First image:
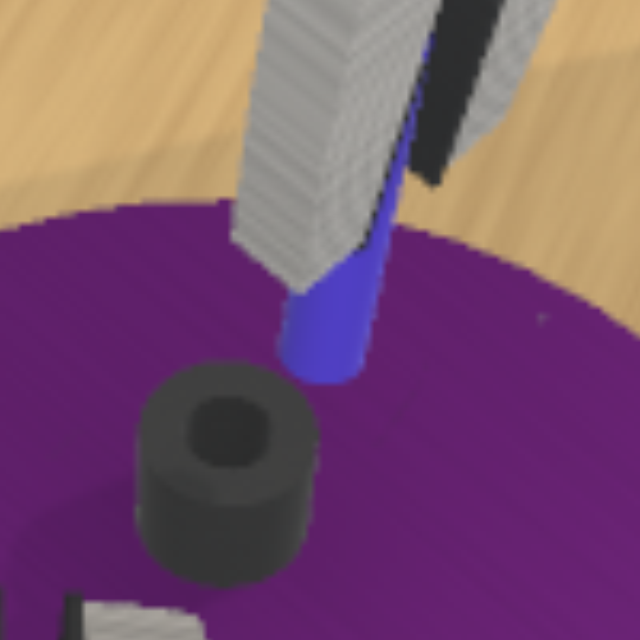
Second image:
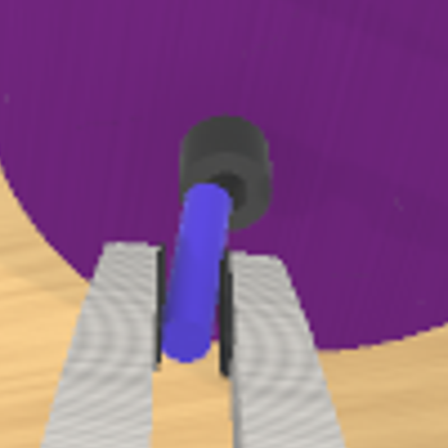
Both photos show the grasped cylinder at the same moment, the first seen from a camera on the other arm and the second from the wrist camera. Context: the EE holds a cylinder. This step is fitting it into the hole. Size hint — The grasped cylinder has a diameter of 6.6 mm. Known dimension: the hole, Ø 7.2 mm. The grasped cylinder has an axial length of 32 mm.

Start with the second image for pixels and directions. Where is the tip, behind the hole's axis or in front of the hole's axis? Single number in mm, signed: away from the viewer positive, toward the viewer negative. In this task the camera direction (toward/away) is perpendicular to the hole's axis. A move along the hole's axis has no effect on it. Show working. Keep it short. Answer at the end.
The second image: tip at [207, 202], hole at [225, 192]
The first image: tip at [321, 352], hole at [228, 432]
Let g be the gap along the axis, d the offset away from the second image's camera, and s the offset to the right in the second image
s ≈ -2.7 mm
In the second image it looks 1.4 mm out along the axis: 0.54 g + 0.84 d + 0.01 s = 1.4
In the first image it looks 6.5 mm across the axis (right is positive): -0.86 d - 0.51 s = 6.5
Solving: g = 11.9 mm, d = -6.0 mm
Final answer: -6.0
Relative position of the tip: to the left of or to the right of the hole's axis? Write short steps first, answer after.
Tip at [207, 202], hole at [225, 192]
Gap along the axis ≈ 12.0 mm
Pushed straight in, it lands at [207, 159]
Its miss has a component of 17.6 px to the left
Scale that way ≈ 6.59 px/mm
Offset = 17.6 / 6.59 = 2.7 mm
Final answer: Left
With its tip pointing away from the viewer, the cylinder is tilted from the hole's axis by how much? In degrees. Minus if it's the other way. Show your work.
Tip at [207, 202]
30 mm back along its center line: [185, 330]
If it were straight, that would be at [208, 333]
The difference has a component of 2.9 px toward the viewer
At about 6.29 px/mm, that's 2.9 / 6.29 = 0.5 mm
Its tail end leans asin(0.5 / 30) = 1° that way, so its tip points away from the viewer
Final answer: 1
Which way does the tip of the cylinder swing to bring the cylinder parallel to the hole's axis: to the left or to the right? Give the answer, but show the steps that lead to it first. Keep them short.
Tip at [207, 202]
30 mm back along its center line: [185, 330]
If it were straight, that would be at [208, 333]
The difference has a component of 22.0 px to the left
At about 8.02 px/mm, that's 22.0 / 8.02 = 2.7 mm
Its tail end leans asin(2.7 / 30) = 5° that way, so its tip points to the right
Final answer: Left
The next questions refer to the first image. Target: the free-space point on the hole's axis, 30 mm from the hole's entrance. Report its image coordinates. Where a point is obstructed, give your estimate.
[247, 180]
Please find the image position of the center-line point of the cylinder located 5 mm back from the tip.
[330, 307]
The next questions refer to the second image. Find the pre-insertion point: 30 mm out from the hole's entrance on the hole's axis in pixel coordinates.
[228, 312]
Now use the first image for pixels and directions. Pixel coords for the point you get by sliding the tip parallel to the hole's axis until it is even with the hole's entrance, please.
[310, 445]
